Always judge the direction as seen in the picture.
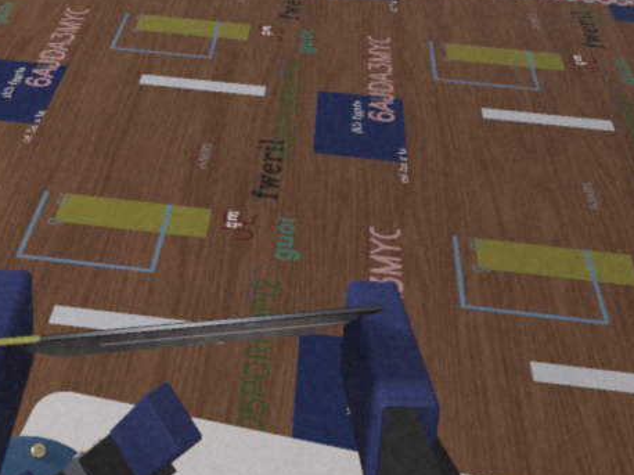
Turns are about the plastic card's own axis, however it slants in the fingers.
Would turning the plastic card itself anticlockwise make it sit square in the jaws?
no
